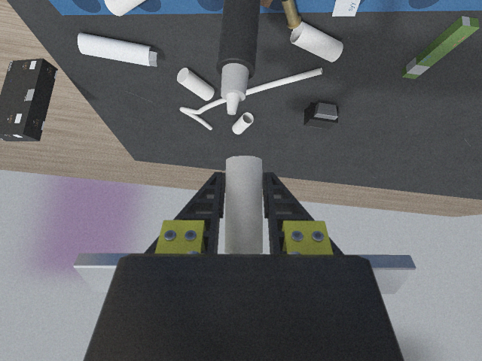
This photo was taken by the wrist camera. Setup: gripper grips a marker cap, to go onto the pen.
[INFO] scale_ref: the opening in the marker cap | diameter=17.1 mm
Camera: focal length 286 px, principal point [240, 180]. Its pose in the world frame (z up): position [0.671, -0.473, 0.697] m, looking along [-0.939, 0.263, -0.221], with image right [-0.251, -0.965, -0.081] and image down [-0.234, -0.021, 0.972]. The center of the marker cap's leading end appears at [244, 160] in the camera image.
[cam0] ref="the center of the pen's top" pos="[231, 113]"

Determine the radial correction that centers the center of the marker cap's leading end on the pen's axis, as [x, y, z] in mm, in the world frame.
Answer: [-0.2, 9.5, 0.0]
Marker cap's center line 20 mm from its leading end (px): [243, 197]
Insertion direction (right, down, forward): [0.08, -0.97, 0.22]

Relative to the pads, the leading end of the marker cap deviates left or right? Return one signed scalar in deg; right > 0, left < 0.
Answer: 0

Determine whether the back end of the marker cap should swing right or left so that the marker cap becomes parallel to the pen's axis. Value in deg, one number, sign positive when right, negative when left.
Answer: -5

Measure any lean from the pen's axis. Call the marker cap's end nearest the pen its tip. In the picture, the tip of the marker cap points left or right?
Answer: left
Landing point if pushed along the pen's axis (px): [247, 112]

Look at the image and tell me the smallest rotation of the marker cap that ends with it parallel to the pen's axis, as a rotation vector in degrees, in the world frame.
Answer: [-4, 4, 0]
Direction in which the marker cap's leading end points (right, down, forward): [0.00, -0.99, 0.17]
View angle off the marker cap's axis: 76 degrees
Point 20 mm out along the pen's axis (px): [228, 147]

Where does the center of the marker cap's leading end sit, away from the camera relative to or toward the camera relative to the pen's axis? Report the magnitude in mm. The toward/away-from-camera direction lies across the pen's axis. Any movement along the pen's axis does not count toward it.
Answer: 3.0 mm toward

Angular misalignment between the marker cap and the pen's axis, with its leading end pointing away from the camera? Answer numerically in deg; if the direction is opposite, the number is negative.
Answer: -3

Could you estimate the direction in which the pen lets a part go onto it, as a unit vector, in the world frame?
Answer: [0.00, 0.00, -1.00]
